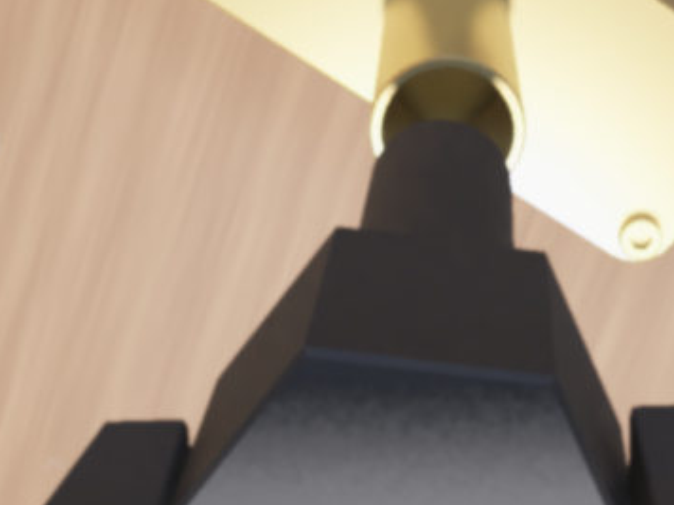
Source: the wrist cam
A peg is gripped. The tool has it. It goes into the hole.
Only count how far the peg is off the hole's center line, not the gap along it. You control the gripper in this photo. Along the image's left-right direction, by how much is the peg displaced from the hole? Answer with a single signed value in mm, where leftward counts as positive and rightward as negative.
+1 mm
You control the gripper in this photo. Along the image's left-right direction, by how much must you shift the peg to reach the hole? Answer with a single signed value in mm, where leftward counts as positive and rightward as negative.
-1 mm
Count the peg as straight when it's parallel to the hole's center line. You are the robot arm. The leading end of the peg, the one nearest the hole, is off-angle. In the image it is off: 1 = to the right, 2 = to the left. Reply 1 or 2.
1
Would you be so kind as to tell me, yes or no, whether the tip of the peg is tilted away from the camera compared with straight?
Yes
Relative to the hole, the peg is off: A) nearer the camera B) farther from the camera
B
